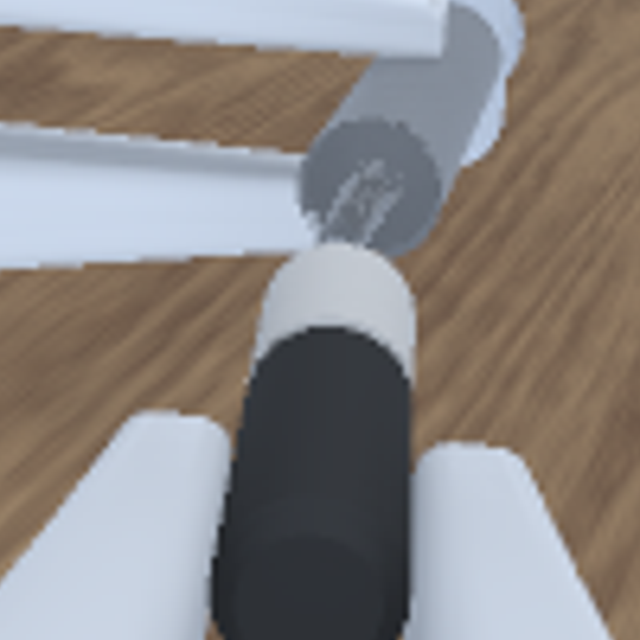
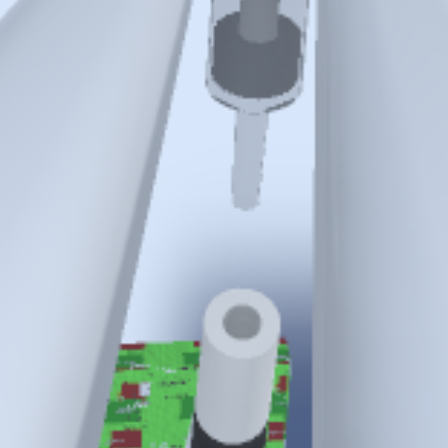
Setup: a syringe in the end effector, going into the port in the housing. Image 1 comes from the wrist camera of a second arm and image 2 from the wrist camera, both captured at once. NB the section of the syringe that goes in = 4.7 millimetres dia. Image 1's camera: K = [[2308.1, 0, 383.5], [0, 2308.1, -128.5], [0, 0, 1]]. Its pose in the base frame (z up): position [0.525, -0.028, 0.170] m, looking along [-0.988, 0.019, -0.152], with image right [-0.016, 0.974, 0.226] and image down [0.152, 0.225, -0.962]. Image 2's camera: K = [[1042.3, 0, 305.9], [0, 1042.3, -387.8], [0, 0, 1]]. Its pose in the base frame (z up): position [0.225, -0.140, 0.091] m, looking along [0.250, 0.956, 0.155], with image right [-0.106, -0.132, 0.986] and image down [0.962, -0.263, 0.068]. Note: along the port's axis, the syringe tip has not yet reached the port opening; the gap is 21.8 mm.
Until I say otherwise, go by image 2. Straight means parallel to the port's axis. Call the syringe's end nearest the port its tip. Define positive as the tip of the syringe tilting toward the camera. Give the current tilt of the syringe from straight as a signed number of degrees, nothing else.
6.9
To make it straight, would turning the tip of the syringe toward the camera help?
No
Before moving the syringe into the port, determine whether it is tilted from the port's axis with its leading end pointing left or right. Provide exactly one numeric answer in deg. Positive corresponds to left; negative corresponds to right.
-2.1
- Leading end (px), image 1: [339, 243]
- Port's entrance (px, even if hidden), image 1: [338, 316]
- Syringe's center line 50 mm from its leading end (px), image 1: [412, 114]
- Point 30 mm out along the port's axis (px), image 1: [351, 196]
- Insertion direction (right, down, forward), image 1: [-0.02, 0.15, -0.99]
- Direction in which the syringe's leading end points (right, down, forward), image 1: [-0.13, 0.11, -0.98]
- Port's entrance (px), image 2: [242, 322]
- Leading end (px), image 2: [245, 201]
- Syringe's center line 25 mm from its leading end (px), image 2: [257, 33]
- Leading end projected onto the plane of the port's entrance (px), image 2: [231, 324]
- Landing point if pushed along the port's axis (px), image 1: [328, 336]
